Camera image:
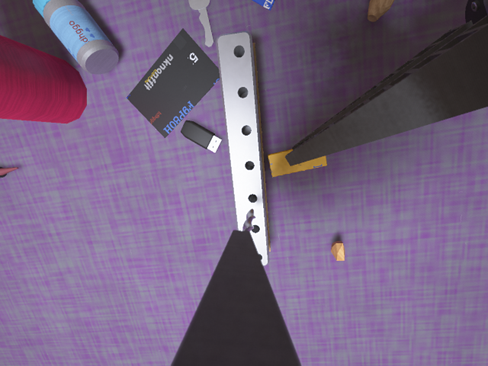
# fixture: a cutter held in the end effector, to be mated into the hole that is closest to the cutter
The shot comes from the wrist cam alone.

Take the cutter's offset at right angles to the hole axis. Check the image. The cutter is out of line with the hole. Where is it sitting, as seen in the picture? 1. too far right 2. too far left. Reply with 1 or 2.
1

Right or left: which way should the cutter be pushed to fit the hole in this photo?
It should be pushed to the left.

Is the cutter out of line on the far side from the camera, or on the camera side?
On the far side from the camera, 6.2 mm.
